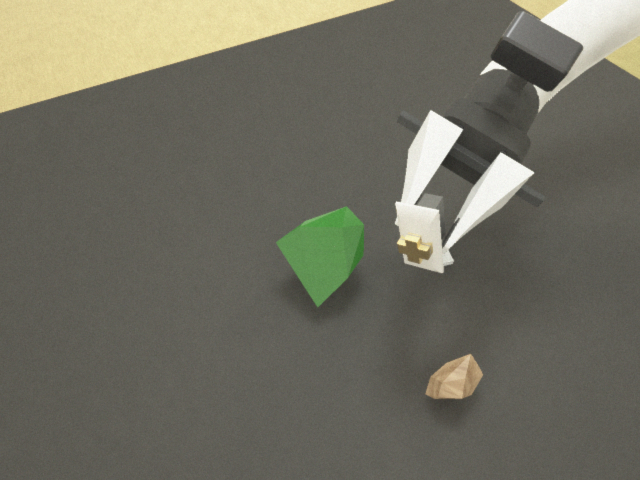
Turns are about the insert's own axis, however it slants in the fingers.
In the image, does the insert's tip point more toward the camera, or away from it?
toward
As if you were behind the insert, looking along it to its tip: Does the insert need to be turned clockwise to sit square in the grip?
no
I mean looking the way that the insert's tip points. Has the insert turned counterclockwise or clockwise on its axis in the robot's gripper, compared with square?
clockwise
